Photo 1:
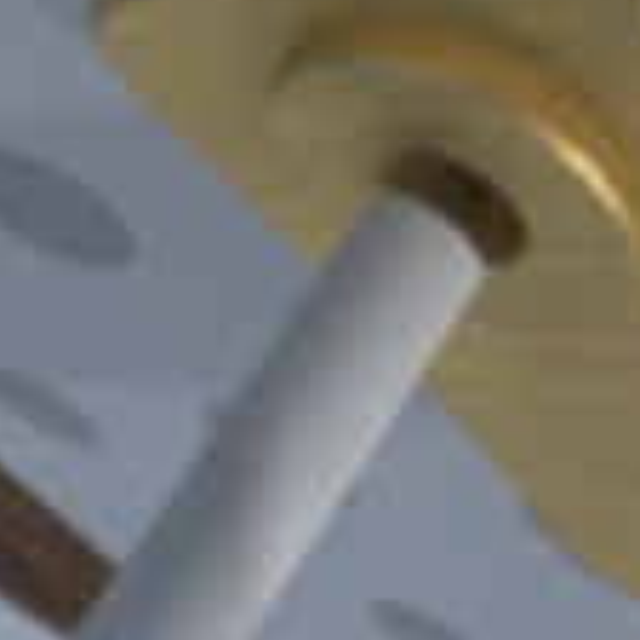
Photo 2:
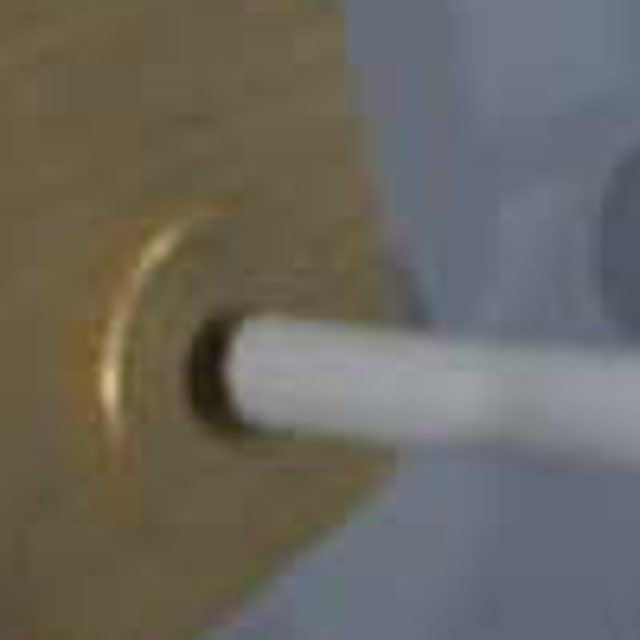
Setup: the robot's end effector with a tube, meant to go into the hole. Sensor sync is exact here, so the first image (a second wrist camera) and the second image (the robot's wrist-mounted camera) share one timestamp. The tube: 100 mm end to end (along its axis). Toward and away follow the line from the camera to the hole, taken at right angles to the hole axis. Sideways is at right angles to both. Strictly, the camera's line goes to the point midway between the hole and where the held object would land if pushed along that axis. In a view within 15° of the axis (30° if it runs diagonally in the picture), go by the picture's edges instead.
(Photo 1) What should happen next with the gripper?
Tilt the tube's tail end 6° right and 6° towards the camera, pivoting on its tip. Move the tube 0.6 mm right and 1.1 mm towards the camera. Then slide it straight in.
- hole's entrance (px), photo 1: [449, 208]
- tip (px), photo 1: [423, 236]
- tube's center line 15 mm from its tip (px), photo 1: [283, 453]
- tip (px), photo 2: [261, 369]
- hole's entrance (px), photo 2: [234, 376]
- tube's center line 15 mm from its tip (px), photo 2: [431, 392]
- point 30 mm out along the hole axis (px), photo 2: [555, 452]
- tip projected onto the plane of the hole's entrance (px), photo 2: [245, 365]
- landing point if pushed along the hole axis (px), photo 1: [434, 211]
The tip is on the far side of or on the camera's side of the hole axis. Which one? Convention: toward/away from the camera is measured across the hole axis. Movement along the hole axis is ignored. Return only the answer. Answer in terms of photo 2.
far side
